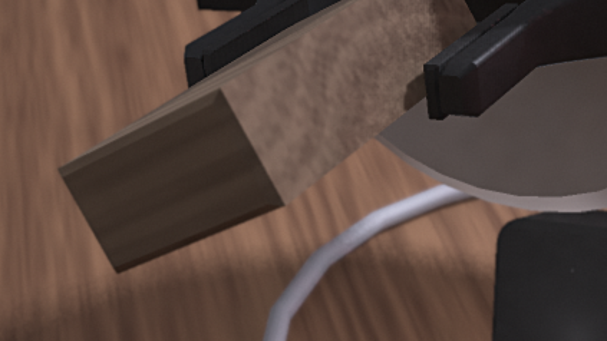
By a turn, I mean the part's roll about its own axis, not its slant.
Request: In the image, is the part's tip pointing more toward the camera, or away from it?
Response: toward

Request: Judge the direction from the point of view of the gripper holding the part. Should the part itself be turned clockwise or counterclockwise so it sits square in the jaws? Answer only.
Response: counterclockwise

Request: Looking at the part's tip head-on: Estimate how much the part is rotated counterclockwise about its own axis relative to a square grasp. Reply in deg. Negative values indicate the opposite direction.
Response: 25
